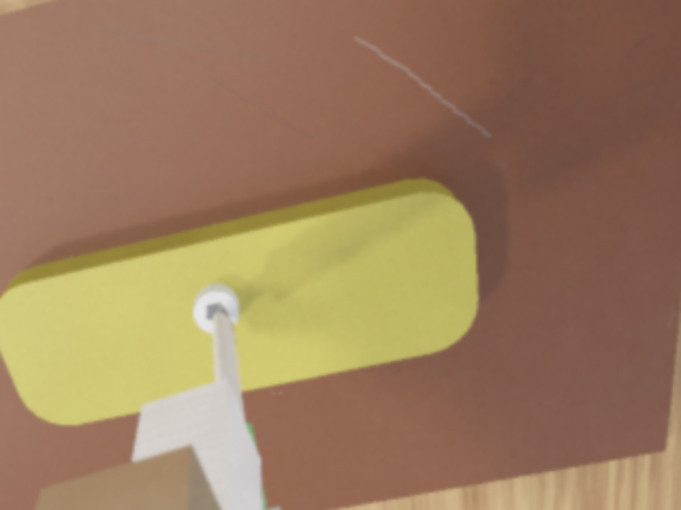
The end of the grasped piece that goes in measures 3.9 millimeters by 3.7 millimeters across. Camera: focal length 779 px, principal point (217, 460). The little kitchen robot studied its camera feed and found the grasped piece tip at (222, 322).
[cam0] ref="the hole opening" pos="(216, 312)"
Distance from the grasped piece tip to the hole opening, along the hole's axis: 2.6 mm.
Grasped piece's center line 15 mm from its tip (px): (226, 360)
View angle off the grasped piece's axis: 24.8°
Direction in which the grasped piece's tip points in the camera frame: [-0.04, -0.57, 0.82]
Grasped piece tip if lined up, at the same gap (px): (216, 318)
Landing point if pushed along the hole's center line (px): (222, 316)
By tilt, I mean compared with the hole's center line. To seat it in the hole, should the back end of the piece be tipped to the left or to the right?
left
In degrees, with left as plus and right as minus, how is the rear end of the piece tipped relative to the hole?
-2.6°
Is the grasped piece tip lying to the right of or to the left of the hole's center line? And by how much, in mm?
Right, 1.1 mm
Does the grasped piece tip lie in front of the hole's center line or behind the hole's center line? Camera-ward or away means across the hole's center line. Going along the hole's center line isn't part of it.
Behind
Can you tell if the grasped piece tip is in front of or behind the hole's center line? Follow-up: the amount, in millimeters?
Behind, 0.8 mm
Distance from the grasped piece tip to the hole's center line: 1.4 mm
